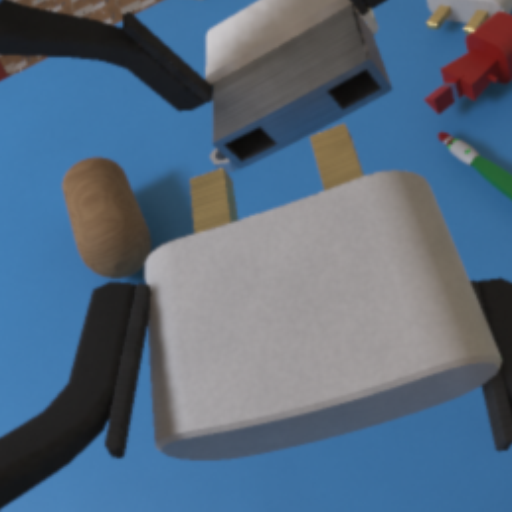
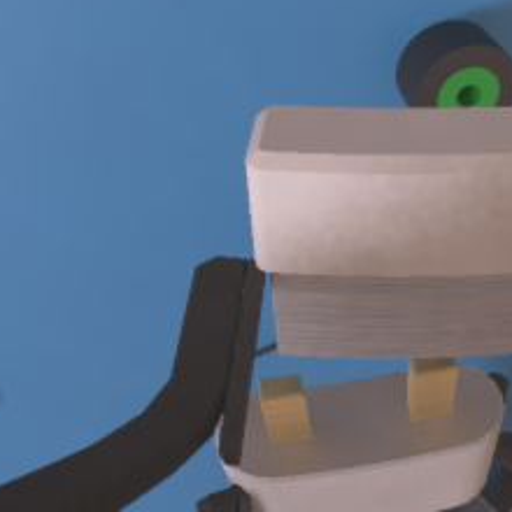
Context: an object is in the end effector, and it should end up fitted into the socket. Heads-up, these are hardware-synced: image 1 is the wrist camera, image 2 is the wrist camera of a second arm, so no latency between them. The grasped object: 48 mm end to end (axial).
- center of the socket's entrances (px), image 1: (301, 118)
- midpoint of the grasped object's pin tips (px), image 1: (269, 157)
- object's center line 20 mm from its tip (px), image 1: (290, 255)
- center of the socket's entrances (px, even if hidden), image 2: (401, 333)
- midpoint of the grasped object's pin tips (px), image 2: (357, 375)
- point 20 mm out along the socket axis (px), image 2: (396, 407)
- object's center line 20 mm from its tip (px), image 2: (361, 430)
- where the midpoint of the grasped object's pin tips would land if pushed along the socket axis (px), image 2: (357, 344)
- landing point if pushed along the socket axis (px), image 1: (266, 126)
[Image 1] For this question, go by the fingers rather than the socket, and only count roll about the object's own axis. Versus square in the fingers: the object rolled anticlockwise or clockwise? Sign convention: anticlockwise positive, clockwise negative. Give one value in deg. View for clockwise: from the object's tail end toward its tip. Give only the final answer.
+21
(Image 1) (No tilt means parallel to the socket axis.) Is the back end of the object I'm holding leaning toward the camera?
No.
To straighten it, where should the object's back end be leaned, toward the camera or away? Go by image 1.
It should be leaned toward the camera.
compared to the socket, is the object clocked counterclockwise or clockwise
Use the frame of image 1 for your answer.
clockwise
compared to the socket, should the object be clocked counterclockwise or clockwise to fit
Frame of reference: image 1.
counterclockwise
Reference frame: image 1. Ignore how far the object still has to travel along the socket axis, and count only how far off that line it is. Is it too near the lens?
No
